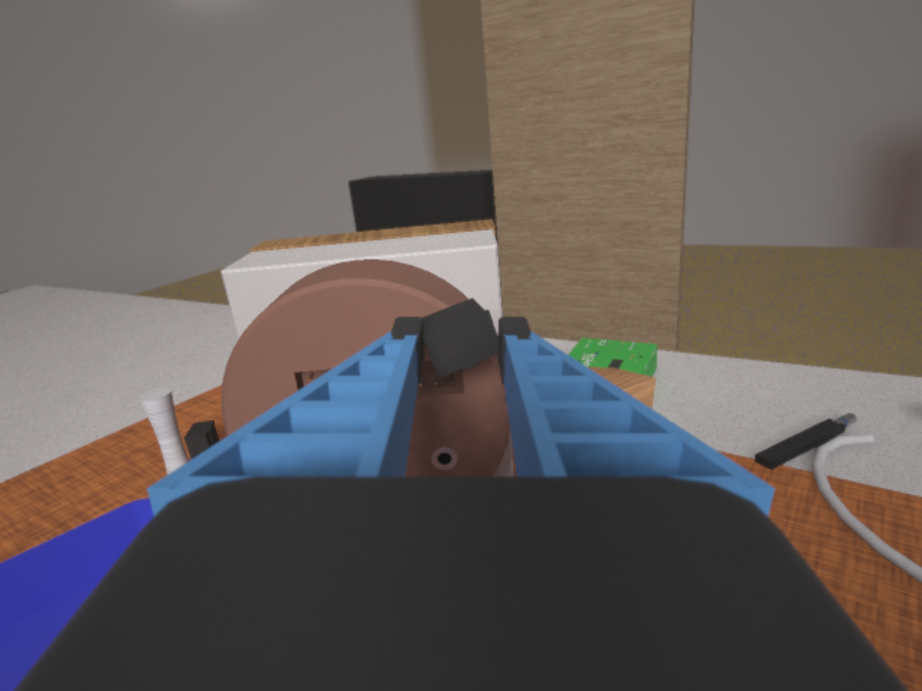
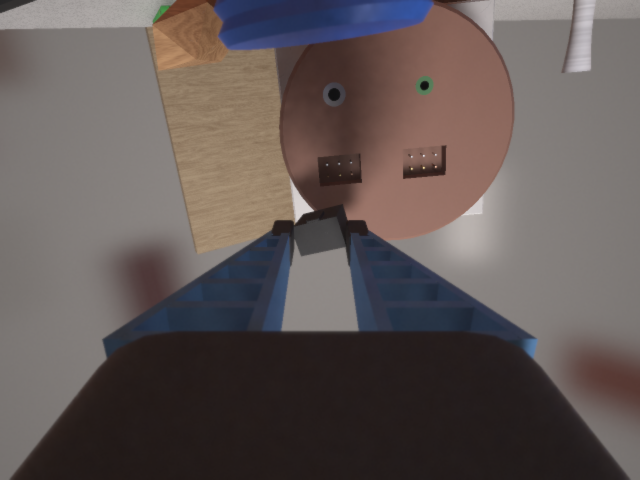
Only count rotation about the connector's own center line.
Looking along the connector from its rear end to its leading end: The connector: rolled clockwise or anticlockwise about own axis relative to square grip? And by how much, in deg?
18 degrees anticlockwise
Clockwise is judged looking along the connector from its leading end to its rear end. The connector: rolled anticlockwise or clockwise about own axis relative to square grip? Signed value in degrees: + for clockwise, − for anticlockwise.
18
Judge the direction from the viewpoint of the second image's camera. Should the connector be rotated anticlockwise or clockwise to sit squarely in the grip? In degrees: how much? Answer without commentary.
18 degrees clockwise
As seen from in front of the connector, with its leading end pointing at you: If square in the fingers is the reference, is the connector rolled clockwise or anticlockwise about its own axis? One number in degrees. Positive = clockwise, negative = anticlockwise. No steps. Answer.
18
